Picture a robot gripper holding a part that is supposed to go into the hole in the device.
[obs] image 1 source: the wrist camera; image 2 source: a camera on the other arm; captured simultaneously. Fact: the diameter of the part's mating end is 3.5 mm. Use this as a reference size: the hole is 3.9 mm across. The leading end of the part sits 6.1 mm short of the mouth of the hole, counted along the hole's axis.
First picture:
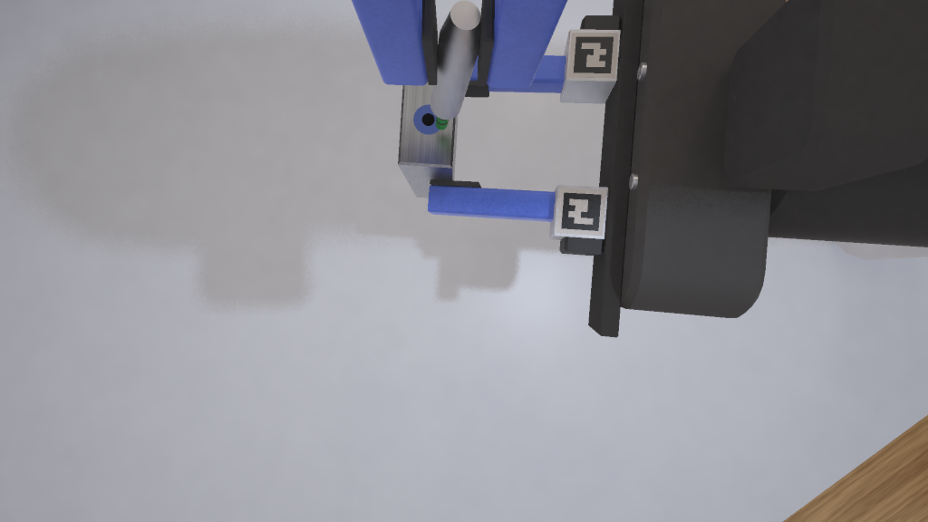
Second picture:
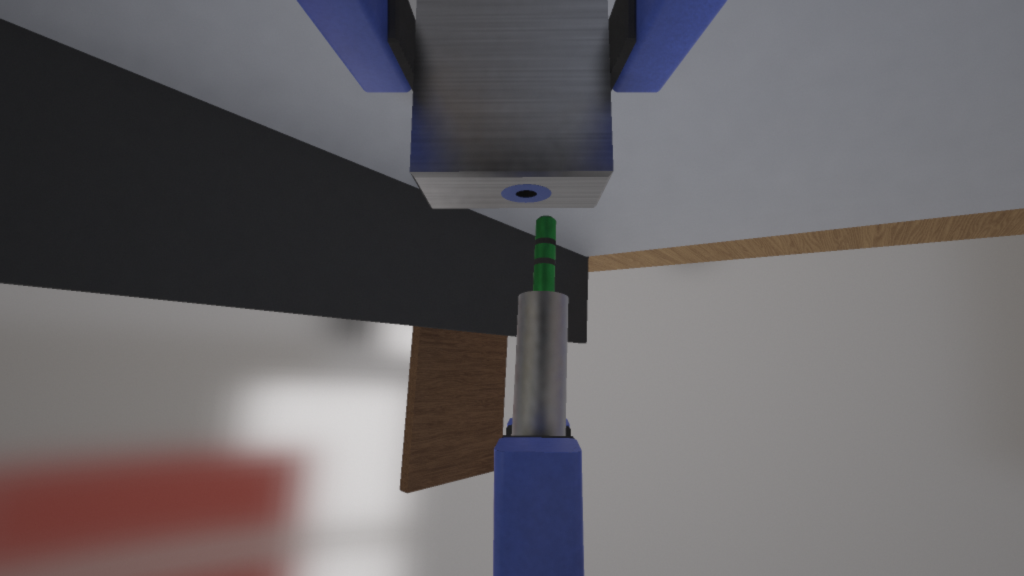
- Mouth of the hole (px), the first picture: [428, 119]
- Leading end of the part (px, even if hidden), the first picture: [441, 124]
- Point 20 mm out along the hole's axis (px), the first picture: [423, 92]
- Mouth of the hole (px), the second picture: [526, 193]
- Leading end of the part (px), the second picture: [546, 218]
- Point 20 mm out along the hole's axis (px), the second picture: [526, 301]
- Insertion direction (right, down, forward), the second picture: [0.00, -0.99, 0.16]
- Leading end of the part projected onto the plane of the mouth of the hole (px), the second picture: [545, 184]
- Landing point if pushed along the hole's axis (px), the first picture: [441, 131]
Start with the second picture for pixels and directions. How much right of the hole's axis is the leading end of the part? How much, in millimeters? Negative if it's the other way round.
+3.5
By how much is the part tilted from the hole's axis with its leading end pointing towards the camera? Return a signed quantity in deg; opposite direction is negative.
-6.5
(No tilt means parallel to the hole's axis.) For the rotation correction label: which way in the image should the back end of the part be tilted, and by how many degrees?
Right, 2.5°
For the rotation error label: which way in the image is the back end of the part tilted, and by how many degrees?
Left, 2.5°
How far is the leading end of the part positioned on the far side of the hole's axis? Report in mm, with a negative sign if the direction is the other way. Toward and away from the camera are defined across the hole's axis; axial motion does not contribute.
-4.3
